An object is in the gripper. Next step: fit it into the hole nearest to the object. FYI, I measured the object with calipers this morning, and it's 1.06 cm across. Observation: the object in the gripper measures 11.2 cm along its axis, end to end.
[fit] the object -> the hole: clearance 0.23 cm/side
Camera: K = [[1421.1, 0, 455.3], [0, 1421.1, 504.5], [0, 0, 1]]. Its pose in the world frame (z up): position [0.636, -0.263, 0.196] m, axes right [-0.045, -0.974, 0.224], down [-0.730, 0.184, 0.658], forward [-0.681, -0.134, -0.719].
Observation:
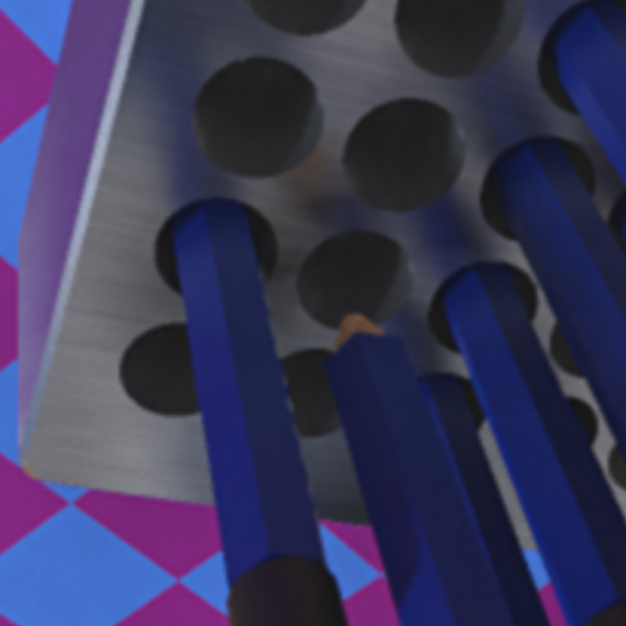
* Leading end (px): (349, 312)
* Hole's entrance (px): (355, 282)
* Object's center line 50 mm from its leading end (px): (435, 568)
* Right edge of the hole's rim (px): (412, 264)
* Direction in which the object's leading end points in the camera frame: [-0.22, -0.58, 0.78]
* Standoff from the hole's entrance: 11 mm
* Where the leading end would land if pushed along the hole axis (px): (334, 264)
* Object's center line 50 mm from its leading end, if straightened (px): (438, 605)
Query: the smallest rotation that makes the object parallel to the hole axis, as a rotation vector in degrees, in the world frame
[0, -6, 0]
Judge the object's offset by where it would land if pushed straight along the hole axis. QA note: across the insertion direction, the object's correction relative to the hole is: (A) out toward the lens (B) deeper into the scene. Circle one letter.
B
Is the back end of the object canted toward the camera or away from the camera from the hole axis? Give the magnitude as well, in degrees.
Toward, 5 degrees
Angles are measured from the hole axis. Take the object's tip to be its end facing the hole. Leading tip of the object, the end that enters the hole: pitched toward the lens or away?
Away
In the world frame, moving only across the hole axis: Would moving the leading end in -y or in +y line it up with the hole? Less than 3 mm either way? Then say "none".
none
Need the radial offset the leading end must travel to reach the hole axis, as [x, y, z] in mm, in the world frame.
[-3.2, -2.4, 0.0]
